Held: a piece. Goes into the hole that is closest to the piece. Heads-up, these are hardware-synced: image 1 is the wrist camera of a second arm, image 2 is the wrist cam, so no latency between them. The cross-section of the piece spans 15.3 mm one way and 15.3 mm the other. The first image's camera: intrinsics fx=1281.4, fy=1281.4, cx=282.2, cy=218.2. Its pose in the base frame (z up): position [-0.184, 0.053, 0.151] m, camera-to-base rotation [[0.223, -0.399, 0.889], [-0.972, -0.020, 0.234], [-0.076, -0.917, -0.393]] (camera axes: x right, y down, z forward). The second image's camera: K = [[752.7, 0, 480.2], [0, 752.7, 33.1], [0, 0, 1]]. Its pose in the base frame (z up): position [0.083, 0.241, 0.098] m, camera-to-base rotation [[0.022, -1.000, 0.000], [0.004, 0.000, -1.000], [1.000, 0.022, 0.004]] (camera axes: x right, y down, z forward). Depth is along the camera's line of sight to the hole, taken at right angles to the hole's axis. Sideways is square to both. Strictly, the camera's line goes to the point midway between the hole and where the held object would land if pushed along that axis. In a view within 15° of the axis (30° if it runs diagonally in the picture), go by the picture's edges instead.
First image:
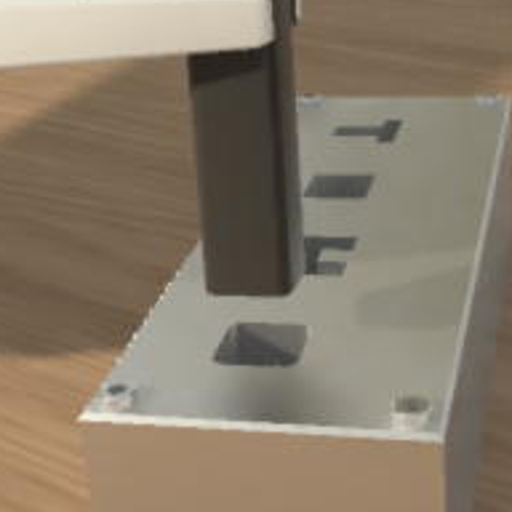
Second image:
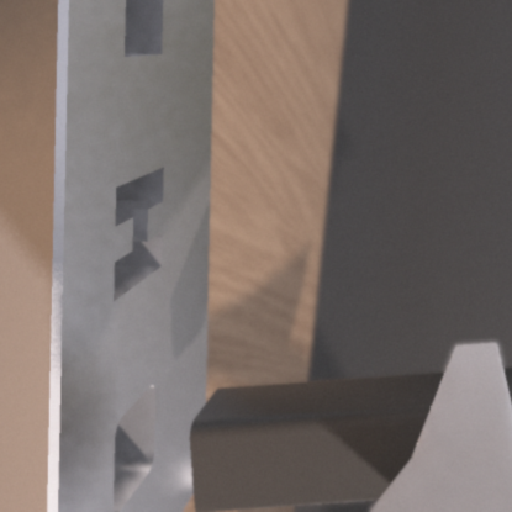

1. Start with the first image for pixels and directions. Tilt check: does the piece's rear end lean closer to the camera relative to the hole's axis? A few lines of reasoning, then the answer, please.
Tip at [256, 280]
30 mm back along its center line: [244, 113]
If it were straight, that would be at [241, 118]
The difference has a component of 5.1 px farther from the camera
At about 1.89 px/mm, that's 5.1 / 1.89 = 2.7 mm
Its rear end leans asin(2.7 / 30) = 5° that way, so its tip points closer to the camera
So: no
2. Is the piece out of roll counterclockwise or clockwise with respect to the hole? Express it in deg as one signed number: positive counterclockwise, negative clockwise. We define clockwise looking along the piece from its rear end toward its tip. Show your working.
Across its tip, its midline runs from [214, 279] to [299, 281]
Matched to the hole, that would run from [214, 279] to [299, 281]
So it's rolled about 0°
So: 0
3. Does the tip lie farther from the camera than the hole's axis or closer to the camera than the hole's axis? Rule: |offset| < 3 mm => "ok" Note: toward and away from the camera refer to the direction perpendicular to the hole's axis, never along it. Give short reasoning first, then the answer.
The first image: tip at [256, 280], hole at [262, 344]
The second image: tip at [208, 447], hole at [135, 446]
Let g be the gap along the axis, d the offset away from the first image's camera, and s the offset to the right in the first image
s ≈ 0.0 mm
In the first image it looks 11.2 mm out along the axis: 0.88 g + 0.48 d = 11.2
In the second image it looks 11.8 mm out along the axis: 0.93 g - 0.26 d + 0.25 s = 11.8
Solving: g = 12.7 mm, d = 0.0 mm
So: ok
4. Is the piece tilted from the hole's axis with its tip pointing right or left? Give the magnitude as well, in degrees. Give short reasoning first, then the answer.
Tip at [256, 280]
30 mm back along its center line: [244, 113]
If it were straight, that would be at [241, 118]
The difference has a component of 3.9 px right
At about 5.98 px/mm, that's 3.9 / 5.98 = 0.7 mm
Its rear end leans asin(0.7 / 30) = 1° that way, so its tip points left
So: left, 1 deg
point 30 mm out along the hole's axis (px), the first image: [248, 189]
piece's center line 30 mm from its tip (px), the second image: [381, 435]
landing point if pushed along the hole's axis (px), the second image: [135, 445]
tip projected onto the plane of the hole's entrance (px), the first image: [262, 343]
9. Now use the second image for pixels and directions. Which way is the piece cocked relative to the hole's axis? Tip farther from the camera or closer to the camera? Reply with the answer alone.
farther
